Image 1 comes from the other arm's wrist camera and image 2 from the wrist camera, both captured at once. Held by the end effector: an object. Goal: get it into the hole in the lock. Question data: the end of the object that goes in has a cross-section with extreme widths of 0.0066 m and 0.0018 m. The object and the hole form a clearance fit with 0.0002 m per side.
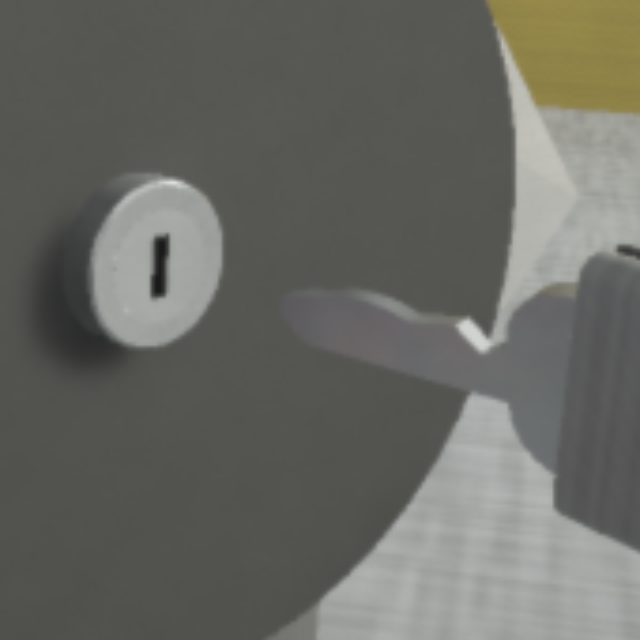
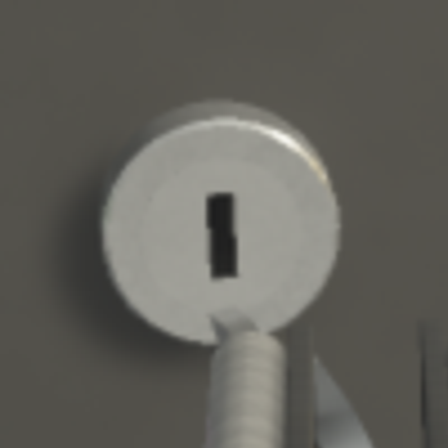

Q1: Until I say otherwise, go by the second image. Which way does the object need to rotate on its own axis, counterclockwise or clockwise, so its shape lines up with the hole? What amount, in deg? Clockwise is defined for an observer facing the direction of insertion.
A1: 15° clockwise

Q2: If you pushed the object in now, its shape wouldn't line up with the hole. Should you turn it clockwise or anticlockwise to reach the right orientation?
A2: Turn it clockwise.

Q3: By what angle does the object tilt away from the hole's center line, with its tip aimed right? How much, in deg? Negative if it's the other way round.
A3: -7

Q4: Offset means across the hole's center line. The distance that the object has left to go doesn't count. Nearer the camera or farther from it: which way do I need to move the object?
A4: Farther from it.

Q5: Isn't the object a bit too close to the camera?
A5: Yes
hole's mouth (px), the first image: (159, 266)
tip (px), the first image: (286, 303)
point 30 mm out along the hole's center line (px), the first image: (356, 334)
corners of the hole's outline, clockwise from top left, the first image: (153, 235), (169, 233), (166, 297), (149, 299)
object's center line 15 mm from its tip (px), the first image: (410, 338)
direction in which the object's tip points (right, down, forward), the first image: [-0.71, -0.24, 0.66]
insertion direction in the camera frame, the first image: [-0.62, -0.26, 0.74]
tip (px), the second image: (223, 321)
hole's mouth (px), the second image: (221, 236)
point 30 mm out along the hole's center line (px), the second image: (263, 378)
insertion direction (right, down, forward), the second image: [-0.14, -0.44, 0.89]
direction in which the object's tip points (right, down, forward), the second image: [-0.26, -0.42, 0.87]
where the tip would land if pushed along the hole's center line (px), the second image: (195, 220)
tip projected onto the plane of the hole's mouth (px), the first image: (146, 255)

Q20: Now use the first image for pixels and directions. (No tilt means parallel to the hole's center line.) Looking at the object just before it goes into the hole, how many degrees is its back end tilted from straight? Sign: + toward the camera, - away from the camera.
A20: -7°

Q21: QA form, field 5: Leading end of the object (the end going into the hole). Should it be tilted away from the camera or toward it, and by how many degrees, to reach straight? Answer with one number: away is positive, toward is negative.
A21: 7°
